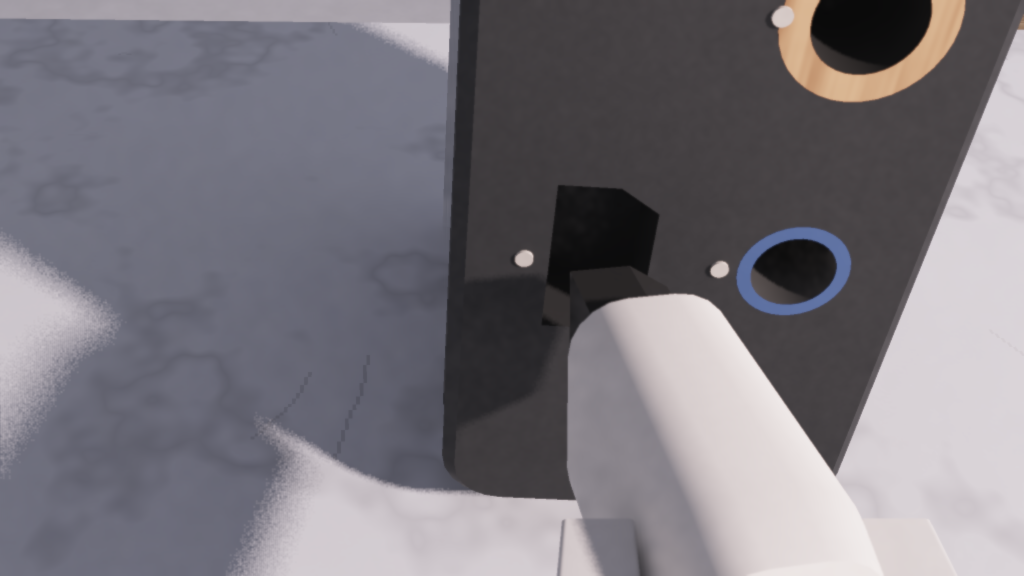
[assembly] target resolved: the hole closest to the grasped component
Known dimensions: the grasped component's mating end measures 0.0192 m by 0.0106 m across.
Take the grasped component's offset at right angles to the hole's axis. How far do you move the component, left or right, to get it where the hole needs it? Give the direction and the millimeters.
0.9 mm left
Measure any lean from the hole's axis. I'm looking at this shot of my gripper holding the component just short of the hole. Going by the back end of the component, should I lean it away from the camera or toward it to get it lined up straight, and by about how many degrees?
Away from the camera, 11°
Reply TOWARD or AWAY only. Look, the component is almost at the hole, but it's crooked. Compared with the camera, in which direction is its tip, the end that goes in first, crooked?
AWAY
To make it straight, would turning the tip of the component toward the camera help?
Yes
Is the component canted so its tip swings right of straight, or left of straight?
Left
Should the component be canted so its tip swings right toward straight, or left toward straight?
Right
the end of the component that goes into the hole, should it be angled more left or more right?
right
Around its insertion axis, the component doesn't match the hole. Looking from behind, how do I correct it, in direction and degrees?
Clockwise by 4°
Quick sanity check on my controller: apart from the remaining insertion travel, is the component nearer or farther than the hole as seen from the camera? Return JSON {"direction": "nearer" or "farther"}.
{"direction": "farther"}
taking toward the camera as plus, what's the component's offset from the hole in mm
-5.1 mm
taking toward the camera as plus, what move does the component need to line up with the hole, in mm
+5.1 mm
